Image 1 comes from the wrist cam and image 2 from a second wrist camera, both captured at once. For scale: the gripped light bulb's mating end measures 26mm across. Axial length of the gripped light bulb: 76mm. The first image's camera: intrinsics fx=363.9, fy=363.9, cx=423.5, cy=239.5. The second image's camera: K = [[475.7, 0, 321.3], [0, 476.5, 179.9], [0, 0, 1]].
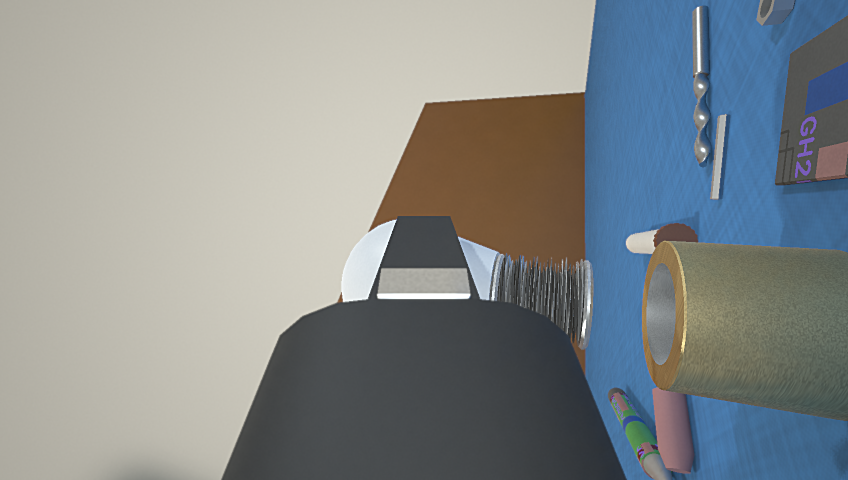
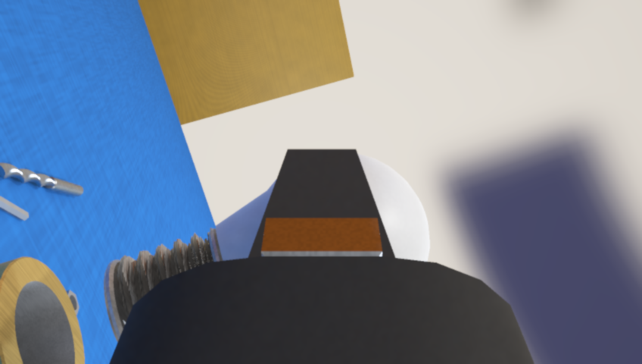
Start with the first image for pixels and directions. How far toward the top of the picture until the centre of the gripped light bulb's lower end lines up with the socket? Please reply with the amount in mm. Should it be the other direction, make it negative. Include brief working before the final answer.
Leading end at (588, 304), socket at (659, 312)
Gap along the axis ≈ 17.4 mm
Pushed straight in, it lands at (659, 312)
Its miss has a component of 0.5 px toward the top of the picture
Scale that way ≈ 3.79 px/mm
Offset = 0.5 / 3.79 = 0.1 mm
Final answer: -0.1

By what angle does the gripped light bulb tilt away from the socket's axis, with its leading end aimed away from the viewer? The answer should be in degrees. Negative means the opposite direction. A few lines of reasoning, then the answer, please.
Leading end at (588, 304)
50 mm back along its center line: (422, 286)
If it were straight, that would be at (421, 286)
The difference has a component of 0.1 px away from the viewer
At about 0.99 px/mm, that's 0.1 / 0.99 = 0.1 mm
Its back end leans asin(0.1 / 50) = 0° that way
Final answer: 0

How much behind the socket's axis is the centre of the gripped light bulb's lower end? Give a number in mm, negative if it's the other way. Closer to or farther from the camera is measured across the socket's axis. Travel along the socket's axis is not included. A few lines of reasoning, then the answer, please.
The first image: leading end at (588, 304), socket at (659, 312)
The second image: leading end at (124, 312), socket at (47, 337)
Let g be the gap along the axis, d the offset away from the first image's camera, and s the offset downward in the first image
s ≈ -0.1 mm
In the first image it looks 16.9 mm out along the axis: 0.97 g + 0.24 d = 16.9
In the second image it looks 0.2 mm across the axis (down is positive): -1.0 d - 0.02 s = 0.2
Solving: g = 17.5 mm, d = -0.2 mm
Final answer: -0.2
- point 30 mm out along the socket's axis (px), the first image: (541, 299)
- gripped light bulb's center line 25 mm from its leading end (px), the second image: (228, 277)
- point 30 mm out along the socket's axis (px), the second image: (177, 293)
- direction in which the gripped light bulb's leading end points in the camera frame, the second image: [-0.94, 0.30, -0.16]
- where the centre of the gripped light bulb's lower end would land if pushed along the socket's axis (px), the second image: (48, 338)
